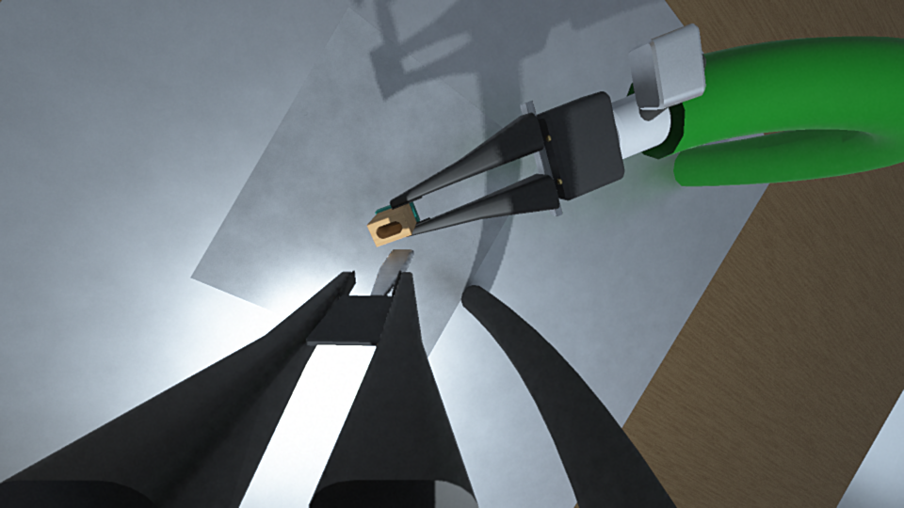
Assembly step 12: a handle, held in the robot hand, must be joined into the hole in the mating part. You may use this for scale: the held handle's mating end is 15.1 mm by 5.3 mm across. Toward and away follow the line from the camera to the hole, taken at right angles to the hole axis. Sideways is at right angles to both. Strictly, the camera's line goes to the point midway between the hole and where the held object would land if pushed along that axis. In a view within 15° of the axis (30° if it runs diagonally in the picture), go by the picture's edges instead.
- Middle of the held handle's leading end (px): (403, 251)
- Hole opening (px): (389, 230)
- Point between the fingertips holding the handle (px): (377, 276)
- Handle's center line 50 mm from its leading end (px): (389, 276)
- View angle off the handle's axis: 17 degrees
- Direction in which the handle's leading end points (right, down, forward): [0.02, -0.27, 0.96]
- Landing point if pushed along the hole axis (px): (407, 242)
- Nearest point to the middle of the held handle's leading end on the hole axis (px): (384, 238)

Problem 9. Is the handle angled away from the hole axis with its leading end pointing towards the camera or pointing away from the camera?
Away

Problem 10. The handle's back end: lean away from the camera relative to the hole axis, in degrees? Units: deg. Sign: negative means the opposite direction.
-3

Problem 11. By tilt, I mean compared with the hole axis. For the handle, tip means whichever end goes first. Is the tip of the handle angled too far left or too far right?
Too far right

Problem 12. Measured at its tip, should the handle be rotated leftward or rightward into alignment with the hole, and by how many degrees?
Leftward, 3°

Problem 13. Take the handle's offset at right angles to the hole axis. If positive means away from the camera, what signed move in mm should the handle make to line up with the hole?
-2.1 mm

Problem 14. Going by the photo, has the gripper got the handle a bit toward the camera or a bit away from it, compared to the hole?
A bit away from the camera, 2.1 mm.

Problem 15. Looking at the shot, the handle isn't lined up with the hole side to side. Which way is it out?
Right

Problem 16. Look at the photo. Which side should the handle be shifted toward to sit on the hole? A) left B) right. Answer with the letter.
A

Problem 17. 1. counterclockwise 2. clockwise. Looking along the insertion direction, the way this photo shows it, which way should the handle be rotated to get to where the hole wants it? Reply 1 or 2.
1

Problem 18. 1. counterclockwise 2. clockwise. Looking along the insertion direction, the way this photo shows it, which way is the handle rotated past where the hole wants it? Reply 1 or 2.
2
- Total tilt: 4 degrees
